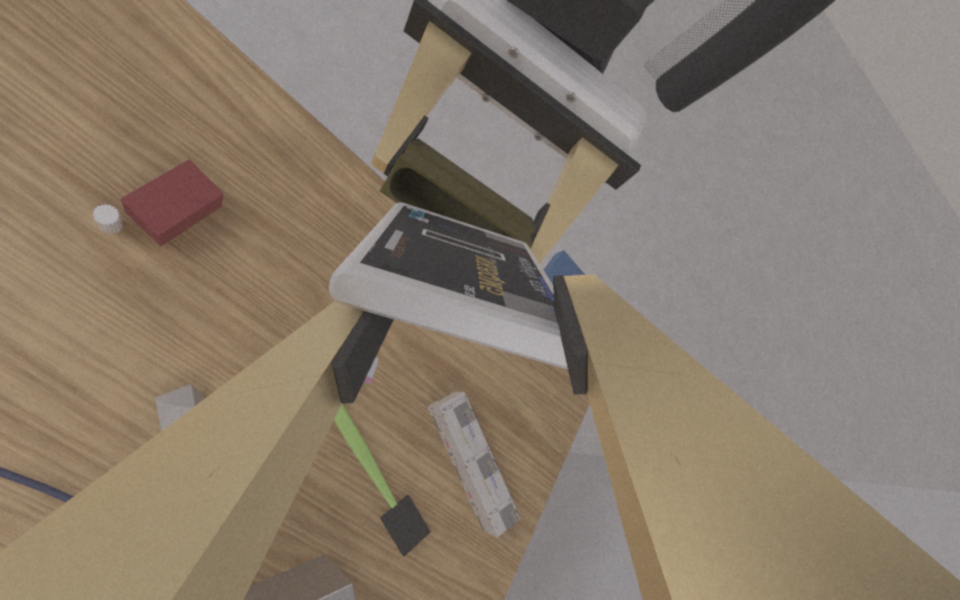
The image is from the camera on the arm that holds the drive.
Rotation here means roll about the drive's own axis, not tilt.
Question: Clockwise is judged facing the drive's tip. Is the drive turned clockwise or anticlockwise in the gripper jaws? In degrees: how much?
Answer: 23° anticlockwise
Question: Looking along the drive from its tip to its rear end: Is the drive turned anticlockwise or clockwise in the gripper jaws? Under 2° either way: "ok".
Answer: Anticlockwise
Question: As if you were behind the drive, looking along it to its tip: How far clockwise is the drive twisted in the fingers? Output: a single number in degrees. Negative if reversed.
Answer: 23
